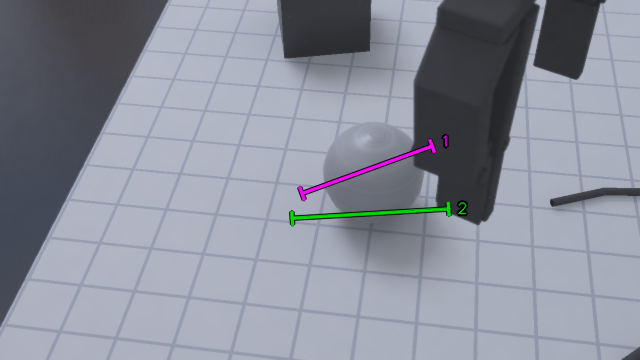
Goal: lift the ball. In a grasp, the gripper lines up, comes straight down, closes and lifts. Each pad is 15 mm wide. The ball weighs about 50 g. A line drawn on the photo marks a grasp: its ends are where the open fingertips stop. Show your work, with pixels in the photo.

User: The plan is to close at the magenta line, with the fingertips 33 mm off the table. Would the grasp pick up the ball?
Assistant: Open fingertips: (301, 193) and (432, 146)
Way in: clear.
The fingers overlap it by 21 mm from their tips.
Width at the pads: 52 mm
Once gripped, the pads press on it about 10° from head-on.
Weight: about 50 g
Center of mass: (373, 172), 2 mm horizontally from the middle of where it's gripped
The pads can hold that.
Answer: Yes.
